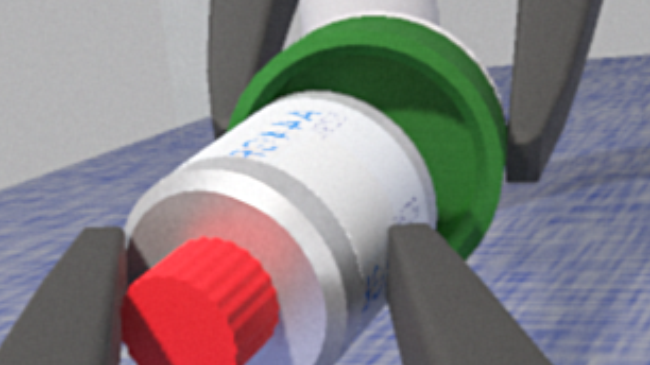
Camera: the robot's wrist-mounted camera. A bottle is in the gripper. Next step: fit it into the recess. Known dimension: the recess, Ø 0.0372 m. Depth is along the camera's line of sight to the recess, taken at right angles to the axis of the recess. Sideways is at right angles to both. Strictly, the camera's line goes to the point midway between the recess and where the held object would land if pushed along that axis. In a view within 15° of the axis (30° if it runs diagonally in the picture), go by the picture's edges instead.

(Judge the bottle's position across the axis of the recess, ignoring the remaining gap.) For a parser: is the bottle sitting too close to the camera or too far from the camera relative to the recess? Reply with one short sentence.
It is too far from the camera.

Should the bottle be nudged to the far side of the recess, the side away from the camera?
No

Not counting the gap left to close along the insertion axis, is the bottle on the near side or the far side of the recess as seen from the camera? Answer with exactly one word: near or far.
far

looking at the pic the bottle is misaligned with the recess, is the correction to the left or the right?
to the right

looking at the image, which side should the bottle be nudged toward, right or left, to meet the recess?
right

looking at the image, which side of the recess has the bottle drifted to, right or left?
left

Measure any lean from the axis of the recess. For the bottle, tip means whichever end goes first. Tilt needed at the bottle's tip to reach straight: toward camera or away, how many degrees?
Away, 14°

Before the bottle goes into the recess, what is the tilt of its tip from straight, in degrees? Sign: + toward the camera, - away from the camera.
+14°

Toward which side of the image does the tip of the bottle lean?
Right

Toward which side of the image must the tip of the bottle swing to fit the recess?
Left

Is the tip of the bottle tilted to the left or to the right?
The tip is tilted to the right.
